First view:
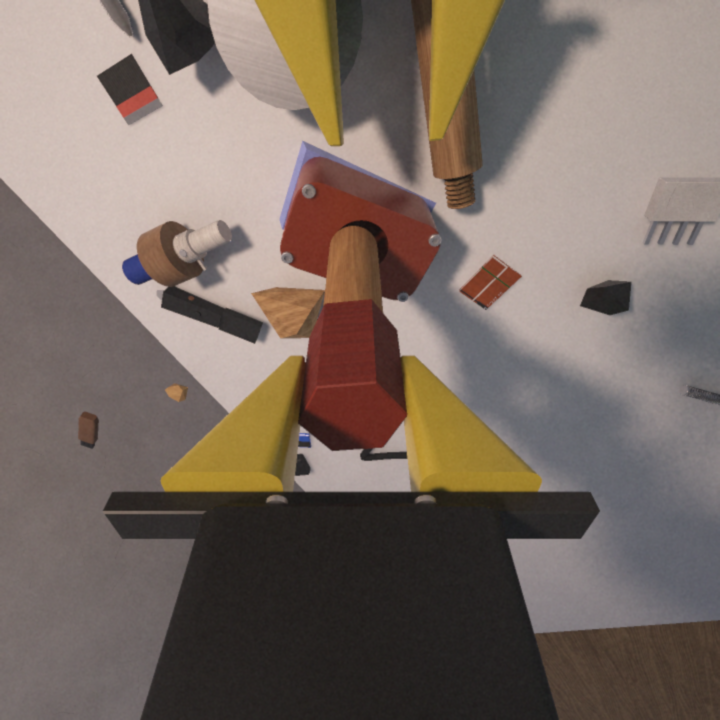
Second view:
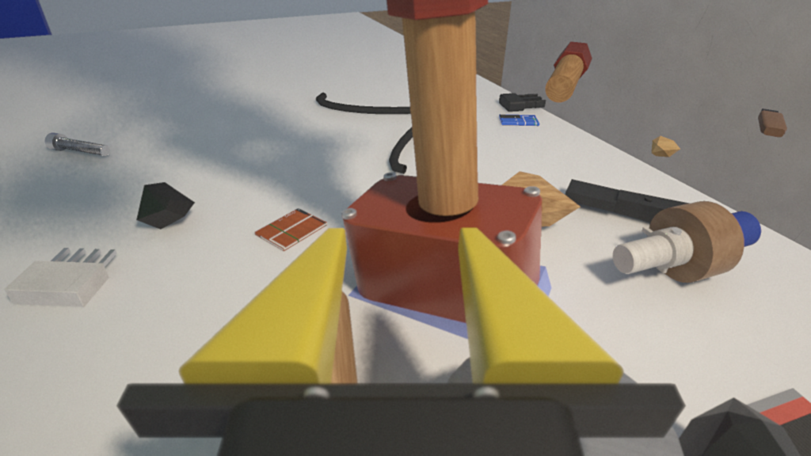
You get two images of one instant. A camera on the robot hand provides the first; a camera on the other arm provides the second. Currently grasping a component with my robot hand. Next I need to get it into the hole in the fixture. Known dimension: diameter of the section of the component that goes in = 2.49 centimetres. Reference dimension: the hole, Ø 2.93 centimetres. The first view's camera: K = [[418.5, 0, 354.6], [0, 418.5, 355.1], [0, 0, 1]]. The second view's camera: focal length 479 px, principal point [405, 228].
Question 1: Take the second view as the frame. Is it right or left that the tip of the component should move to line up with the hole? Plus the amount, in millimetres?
Left, 4 mm

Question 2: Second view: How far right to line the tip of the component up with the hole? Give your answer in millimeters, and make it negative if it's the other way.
-4

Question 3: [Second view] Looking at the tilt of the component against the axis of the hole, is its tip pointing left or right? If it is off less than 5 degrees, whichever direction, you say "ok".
ok

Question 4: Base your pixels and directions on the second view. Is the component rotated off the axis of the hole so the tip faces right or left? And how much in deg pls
Left, 1 degree

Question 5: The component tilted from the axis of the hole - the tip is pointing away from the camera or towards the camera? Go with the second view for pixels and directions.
Away
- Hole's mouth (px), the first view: [360, 246]
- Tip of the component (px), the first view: [353, 249]
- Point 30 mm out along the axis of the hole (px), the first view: [362, 276]
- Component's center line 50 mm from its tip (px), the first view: [353, 300]
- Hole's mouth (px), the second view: [439, 205]
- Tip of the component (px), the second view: [448, 199]
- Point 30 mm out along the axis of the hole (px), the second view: [433, 138]
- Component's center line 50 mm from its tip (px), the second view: [441, 80]
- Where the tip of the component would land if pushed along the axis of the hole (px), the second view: [448, 204]
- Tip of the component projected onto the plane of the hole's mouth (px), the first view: [353, 247]

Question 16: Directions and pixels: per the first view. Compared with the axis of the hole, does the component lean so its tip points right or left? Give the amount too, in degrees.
Right, 1 degree
